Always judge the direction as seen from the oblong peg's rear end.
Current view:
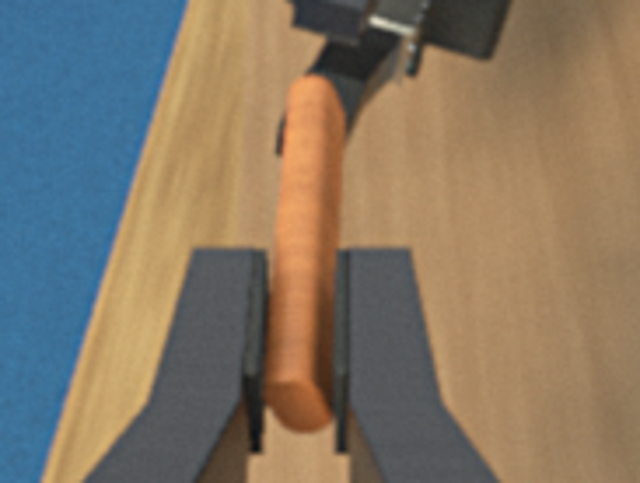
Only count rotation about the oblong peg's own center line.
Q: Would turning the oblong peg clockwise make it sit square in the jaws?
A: yes
